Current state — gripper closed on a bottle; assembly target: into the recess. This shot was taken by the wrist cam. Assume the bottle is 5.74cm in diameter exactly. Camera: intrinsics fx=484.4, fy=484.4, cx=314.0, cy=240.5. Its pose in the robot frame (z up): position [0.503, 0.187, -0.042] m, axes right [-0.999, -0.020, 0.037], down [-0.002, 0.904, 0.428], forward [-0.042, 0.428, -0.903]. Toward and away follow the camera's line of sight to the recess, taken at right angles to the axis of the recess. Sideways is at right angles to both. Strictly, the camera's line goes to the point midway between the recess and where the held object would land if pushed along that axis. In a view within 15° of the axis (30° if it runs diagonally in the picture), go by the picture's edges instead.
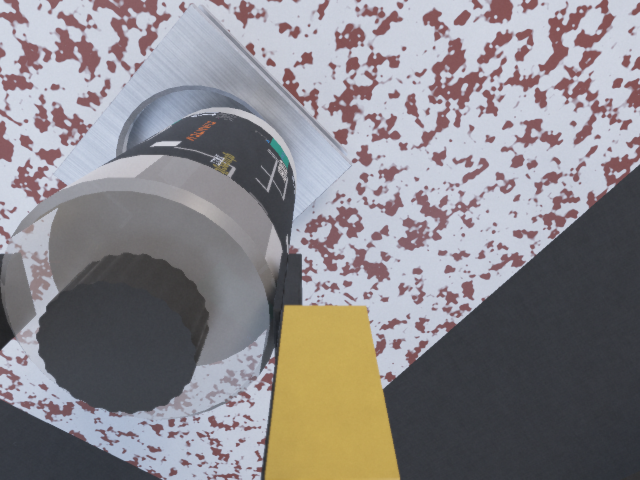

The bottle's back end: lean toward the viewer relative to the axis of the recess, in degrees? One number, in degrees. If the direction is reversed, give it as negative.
2

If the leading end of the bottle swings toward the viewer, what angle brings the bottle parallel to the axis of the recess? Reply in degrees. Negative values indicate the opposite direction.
2

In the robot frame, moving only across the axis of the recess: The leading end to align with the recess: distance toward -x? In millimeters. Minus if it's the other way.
-11.7

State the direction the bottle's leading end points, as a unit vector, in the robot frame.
[-0.04, 0.05, -1.00]

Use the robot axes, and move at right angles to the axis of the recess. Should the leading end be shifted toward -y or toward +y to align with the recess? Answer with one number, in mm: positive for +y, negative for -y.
-0.4

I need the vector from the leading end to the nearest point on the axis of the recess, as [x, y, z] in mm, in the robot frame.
[11.7, -0.4, 0.0]

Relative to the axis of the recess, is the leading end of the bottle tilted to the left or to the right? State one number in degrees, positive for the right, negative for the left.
3

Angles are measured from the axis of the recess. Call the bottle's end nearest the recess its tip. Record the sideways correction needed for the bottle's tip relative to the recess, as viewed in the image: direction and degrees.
Left, 3°

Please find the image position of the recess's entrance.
(201, 171)

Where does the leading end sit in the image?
(226, 178)

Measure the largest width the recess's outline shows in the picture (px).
163

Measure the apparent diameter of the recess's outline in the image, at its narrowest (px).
147

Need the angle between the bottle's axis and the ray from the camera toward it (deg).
18

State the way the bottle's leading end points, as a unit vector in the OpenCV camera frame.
[0.00, -0.38, 0.92]

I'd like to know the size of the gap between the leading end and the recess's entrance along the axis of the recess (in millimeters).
7.9

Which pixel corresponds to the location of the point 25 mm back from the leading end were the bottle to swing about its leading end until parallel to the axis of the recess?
(217, 200)

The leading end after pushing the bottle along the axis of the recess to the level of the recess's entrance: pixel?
(229, 172)

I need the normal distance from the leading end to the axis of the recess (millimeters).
11.7
